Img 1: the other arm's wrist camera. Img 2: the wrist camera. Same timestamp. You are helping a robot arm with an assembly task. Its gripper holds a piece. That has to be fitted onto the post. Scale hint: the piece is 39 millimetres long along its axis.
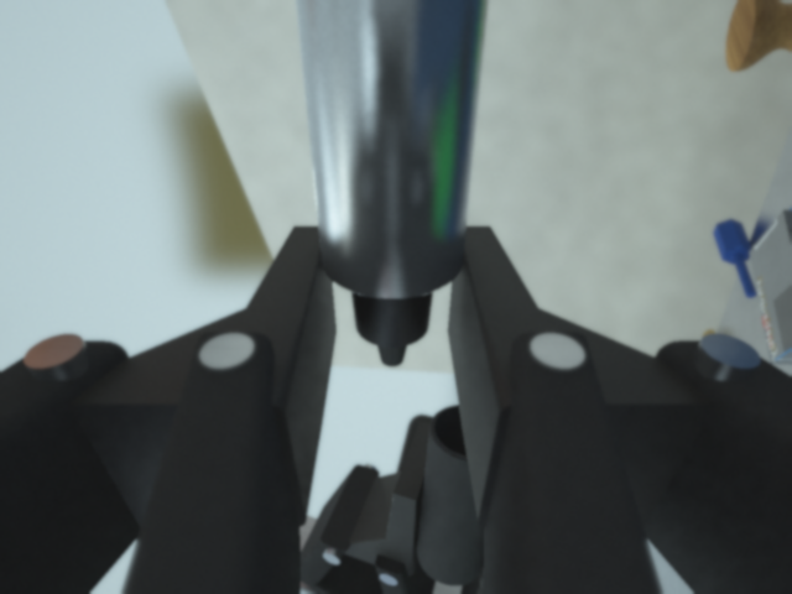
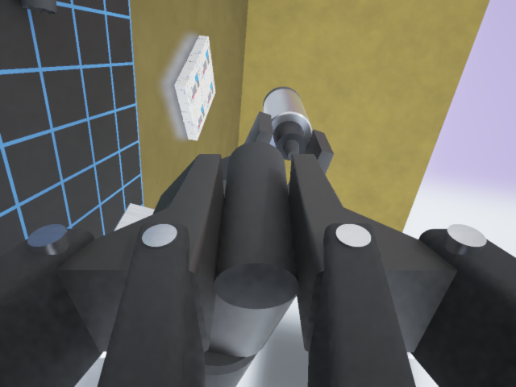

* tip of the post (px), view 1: [392, 358]
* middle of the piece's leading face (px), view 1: [469, 430]
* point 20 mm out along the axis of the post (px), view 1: [392, 438]
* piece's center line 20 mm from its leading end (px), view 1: [458, 498]
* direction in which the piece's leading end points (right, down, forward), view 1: [0.04, -0.88, -0.47]
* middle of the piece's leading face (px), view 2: [256, 165]
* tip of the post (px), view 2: [293, 156]
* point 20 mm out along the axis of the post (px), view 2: [299, 186]
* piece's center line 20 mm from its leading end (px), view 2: [256, 216]
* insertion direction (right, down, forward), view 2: [0.00, -0.56, 0.83]
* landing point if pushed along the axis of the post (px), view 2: [256, 132]
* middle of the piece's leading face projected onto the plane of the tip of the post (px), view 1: [482, 342]
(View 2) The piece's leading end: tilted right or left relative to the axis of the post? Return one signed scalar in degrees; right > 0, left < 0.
+1
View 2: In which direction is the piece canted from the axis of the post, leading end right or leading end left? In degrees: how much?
1 degree right
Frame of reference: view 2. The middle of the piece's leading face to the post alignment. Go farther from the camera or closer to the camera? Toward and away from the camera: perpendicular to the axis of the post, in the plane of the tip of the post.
farther
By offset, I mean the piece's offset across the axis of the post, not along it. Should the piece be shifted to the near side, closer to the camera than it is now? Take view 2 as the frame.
No
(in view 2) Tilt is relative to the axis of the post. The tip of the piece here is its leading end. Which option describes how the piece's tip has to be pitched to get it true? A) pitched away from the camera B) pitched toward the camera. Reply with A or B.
A
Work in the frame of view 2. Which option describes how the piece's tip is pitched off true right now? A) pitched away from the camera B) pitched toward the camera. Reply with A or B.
B
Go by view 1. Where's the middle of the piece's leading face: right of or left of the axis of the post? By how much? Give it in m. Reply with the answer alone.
0.0146 m right
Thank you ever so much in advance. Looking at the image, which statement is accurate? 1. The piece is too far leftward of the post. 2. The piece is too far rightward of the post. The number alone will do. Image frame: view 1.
2
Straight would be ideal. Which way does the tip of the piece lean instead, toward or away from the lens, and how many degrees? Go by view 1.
Away from the lens, 7°
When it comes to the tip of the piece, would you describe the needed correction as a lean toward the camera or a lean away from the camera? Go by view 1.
Toward
